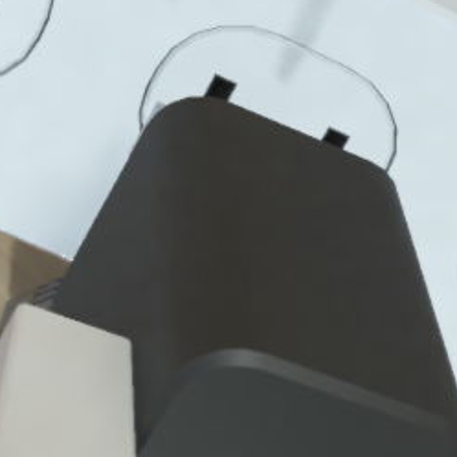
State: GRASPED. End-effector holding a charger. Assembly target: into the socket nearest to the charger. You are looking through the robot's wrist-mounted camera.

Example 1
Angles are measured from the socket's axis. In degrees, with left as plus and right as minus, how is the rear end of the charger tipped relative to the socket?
-9°
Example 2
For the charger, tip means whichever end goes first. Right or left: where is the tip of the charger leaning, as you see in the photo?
left
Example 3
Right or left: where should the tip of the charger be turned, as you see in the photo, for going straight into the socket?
right
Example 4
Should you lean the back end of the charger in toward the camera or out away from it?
away
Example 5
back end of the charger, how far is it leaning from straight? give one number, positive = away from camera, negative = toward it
-2°
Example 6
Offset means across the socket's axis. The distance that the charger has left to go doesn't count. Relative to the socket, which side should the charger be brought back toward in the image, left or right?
Right
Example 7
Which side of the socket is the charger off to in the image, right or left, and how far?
Left, 5 mm
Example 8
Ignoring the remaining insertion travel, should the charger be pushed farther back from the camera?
Yes.
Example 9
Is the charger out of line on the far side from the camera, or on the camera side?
On the camera side, 1 mm.
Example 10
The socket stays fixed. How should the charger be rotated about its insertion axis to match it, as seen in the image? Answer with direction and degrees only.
counterclockwise 2 degrees
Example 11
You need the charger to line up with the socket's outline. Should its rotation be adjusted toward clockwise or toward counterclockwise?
It should be adjusted toward counterclockwise.
